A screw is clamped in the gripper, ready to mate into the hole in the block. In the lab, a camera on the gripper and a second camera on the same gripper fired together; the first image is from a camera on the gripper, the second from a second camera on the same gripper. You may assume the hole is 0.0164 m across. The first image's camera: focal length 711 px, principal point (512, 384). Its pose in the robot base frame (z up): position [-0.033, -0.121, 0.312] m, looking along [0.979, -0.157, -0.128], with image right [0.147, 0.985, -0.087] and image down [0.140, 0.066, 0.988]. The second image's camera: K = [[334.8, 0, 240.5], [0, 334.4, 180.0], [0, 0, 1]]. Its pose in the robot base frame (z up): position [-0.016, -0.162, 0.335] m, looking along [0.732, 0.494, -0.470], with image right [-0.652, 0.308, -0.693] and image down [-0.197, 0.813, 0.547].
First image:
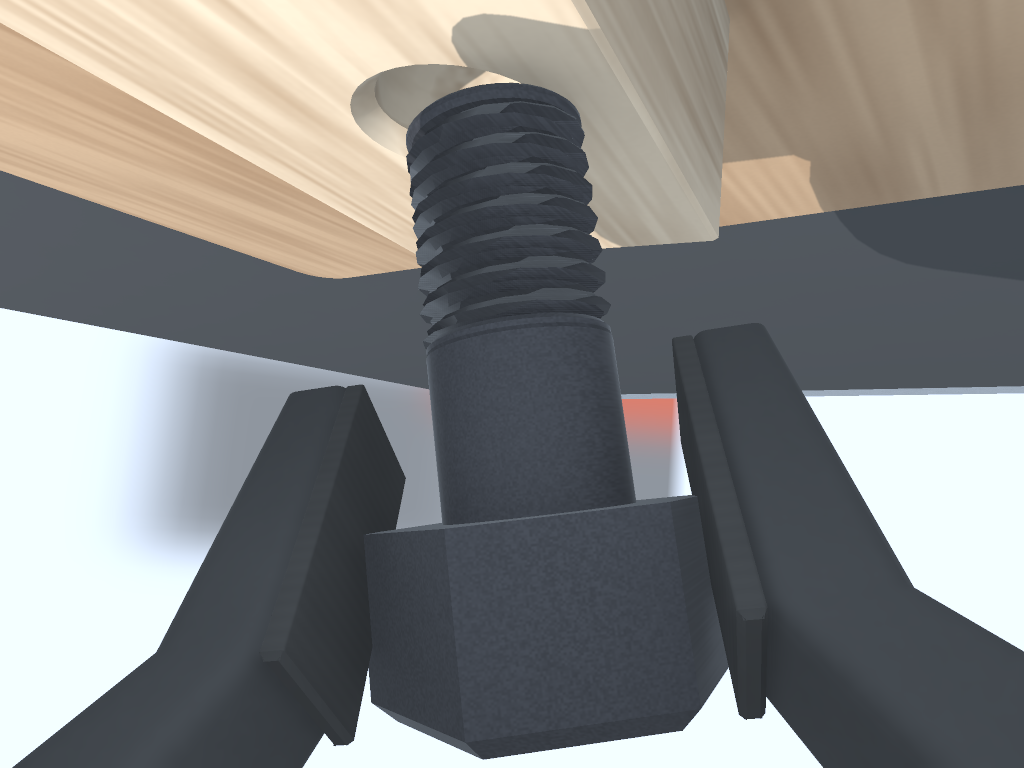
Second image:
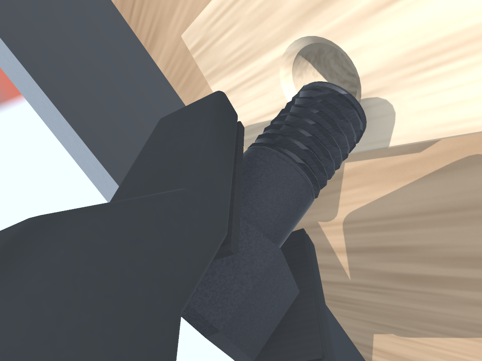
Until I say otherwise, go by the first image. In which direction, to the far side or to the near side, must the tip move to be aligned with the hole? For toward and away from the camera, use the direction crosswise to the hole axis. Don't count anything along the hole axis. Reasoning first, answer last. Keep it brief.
The first image: tip at (493, 131), hole at (458, 125)
The second image: tip at (331, 112), hole at (316, 85)
Let g be the gap along the axis, d the offset away from the first image's camera, and s the offset to the right in the first image
s ≈ 3.2 mm
In the first image it looks 0.1 mm out along the axis: 0.89 g + 0.45 d - 0.01 s = 0.1
In the second image it looks 6.2 mm across the axis (down is positive): -0.66 d + 0.75 s = 6.2
Solving: g = 3.1 mm, d = -5.8 mm
Answer: far side

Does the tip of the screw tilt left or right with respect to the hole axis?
left

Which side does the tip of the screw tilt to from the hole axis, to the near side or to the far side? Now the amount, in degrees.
far side, 3°

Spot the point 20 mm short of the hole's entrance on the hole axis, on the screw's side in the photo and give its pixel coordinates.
(437, 330)

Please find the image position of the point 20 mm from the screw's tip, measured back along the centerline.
(520, 353)

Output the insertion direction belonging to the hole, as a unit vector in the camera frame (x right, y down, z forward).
[0.09, -0.99, 0.13]

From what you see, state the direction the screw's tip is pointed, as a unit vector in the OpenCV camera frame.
[-0.12, -0.98, 0.16]

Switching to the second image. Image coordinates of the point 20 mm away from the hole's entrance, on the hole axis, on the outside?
(253, 130)

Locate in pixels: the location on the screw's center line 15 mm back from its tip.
(290, 162)

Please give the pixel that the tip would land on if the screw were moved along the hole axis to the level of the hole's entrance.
(339, 105)

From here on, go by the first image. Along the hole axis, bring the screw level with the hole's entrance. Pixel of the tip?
(496, 99)
